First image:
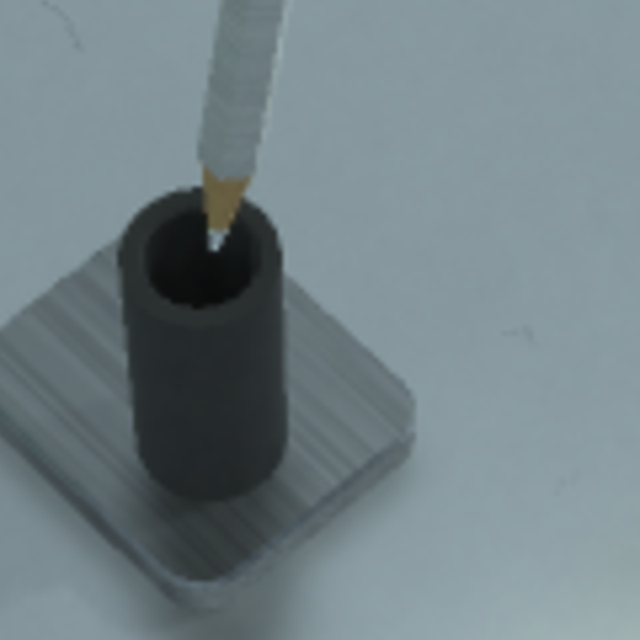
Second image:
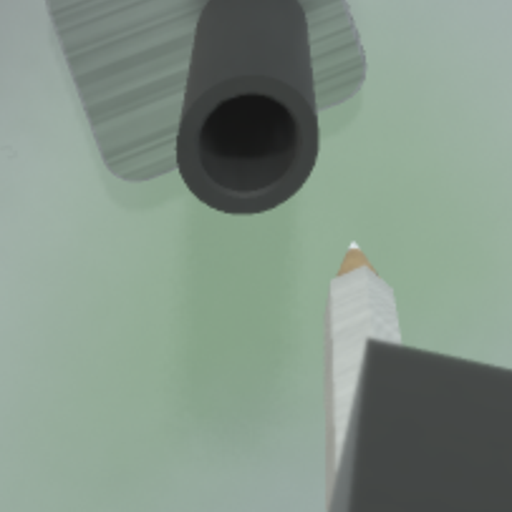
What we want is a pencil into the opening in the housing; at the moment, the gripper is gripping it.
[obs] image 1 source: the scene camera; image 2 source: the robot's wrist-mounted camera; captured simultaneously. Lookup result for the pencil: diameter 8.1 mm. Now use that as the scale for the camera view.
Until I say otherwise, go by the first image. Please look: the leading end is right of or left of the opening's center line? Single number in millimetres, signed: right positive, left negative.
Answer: +1.8
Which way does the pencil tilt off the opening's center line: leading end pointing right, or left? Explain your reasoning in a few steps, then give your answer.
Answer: Leading end at x=214, y=247
30 mm back along its center line: x=242, y=79
If it were straight, that would be at x=205, y=102
The difference has a component of 38.5 px right
At about 8.98 px/mm, that's 38.5 / 8.98 = 4.3 mm
Its rear end leans asin(4.3 / 30) = 8° that way, so its leading end points left
Answer: left
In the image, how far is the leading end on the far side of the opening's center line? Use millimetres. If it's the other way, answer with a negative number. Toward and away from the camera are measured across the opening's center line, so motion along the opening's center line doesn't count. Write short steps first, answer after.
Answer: The first image: leading end at x=214, y=247, opening at x=199, y=256
The second image: leading end at x=353, y=245, opening at x=248, y=144
Let g be the gap along the axis, d the offset away from the first image's camera, and s the offset to the right in the first image
s ≈ 1.8 mm
In the first image it looks 0.9 mm out along the axis: 0.53 g + 0.85 d = 0.9
In the second image it looks 12.0 mm out along the axis: 0.42 g - 0.29 d - 0.86 s = 12.0
Solving: g = 23.1 mm, d = -13.3 mm
Answer: -13.3
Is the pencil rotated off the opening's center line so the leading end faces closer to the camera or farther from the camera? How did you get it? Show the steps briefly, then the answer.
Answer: Leading end at x=214, y=247
30 mm back along its center line: x=242, y=79
If it were straight, that would be at x=205, y=102
The difference has a component of 22.8 px farther from the camera
At about 7.49 px/mm, that's 22.8 / 7.49 = 3.0 mm
Its rear end leans asin(3.0 / 30) = 6° that way, so its leading end points closer to the camera
Answer: closer
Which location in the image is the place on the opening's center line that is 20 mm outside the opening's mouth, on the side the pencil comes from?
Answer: x=194, y=167
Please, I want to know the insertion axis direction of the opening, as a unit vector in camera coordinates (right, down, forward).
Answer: [0.01, 0.43, 0.90]
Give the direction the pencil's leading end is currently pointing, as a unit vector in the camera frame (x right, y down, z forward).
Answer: [-0.13, 0.53, 0.84]
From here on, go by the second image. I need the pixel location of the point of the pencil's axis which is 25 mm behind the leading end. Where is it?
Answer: x=361, y=337
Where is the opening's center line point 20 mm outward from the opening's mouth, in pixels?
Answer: x=245, y=217
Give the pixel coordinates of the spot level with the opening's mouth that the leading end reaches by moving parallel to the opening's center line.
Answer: x=340, y=158
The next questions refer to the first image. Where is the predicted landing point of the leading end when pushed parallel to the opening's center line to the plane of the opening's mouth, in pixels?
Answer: x=220, y=349
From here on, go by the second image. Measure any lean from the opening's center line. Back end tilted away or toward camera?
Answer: toward
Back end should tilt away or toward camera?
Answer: away
